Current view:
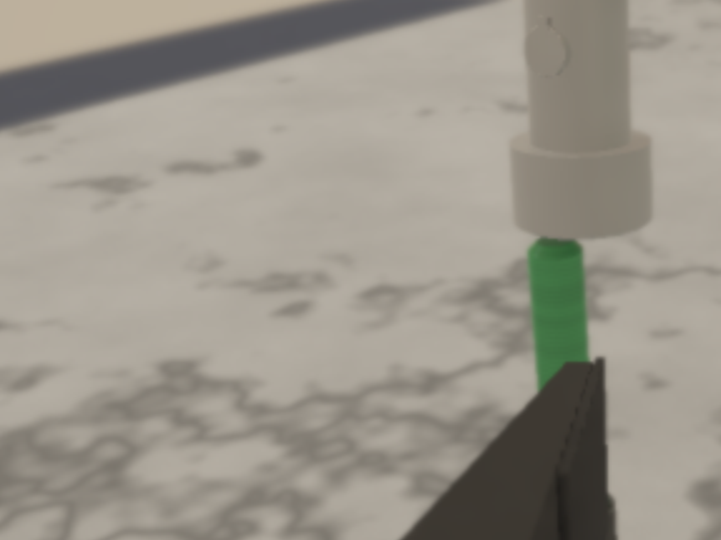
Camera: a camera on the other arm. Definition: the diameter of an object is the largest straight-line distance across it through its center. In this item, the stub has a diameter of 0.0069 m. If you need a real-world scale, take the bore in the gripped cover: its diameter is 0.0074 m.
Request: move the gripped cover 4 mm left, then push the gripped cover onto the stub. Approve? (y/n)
No. Swing the gripped cover's upper end 3.2 deg toward the camera, pivoting on its bottom. Then make that move, and slide it straight on.
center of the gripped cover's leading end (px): [583, 219]
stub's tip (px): [554, 240]
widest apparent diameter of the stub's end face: 37 px
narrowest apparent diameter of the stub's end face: 13 px
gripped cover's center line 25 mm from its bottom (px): [576, 12]
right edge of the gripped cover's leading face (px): [652, 217]
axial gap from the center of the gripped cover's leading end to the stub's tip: 2 mm
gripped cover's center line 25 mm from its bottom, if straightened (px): [571, 14]
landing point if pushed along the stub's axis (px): [584, 238]
